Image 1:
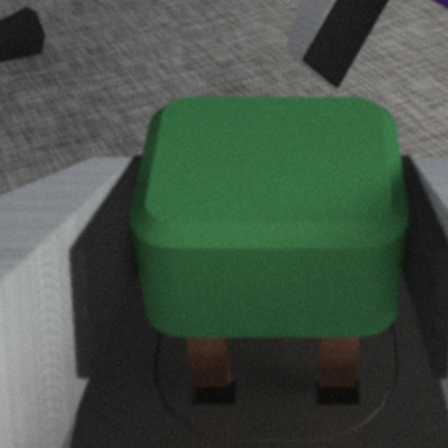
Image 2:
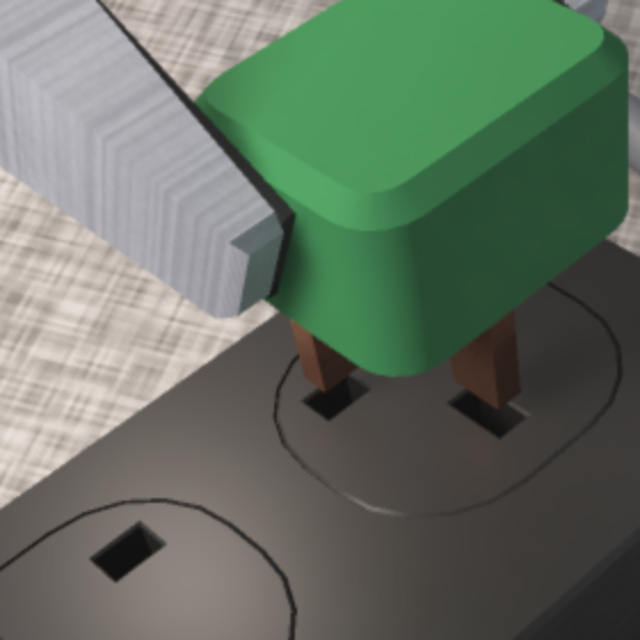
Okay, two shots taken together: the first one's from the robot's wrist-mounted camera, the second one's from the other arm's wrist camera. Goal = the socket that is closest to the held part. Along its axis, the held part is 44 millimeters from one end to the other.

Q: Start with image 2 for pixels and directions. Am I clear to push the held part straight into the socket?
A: Yes. It's lined up and straight, so push it straight in.
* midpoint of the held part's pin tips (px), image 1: [275, 334]
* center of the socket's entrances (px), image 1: [276, 346]
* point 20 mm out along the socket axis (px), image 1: [274, 274]
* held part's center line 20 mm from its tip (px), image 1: [273, 260]
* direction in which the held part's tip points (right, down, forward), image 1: [0.00, 0.77, 0.64]
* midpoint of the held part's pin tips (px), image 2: [445, 361]
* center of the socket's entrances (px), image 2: [447, 381]
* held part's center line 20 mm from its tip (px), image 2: [429, 240]
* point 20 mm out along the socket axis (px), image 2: [431, 263]
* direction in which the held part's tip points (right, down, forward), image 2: [0.10, 0.61, 0.79]
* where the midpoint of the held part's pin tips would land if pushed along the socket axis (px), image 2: [448, 381]
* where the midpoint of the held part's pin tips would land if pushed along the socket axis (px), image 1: [275, 346]
